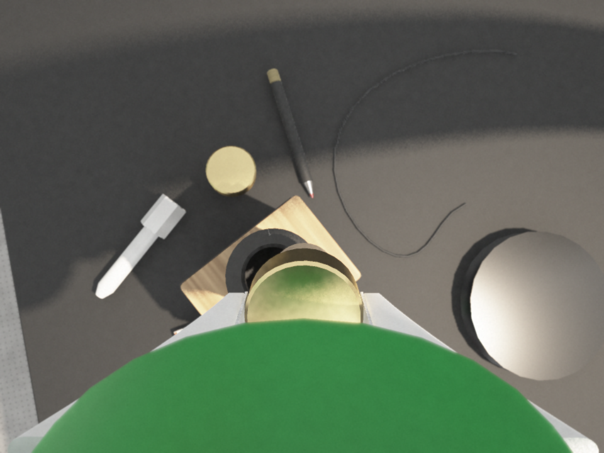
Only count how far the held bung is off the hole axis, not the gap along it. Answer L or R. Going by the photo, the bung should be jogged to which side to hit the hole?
L
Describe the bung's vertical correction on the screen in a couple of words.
Move it down
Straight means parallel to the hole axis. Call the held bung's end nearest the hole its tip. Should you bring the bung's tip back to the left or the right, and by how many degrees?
The left, 4°
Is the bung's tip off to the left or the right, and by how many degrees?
The right, 4°
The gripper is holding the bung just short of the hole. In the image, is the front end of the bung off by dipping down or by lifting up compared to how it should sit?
up
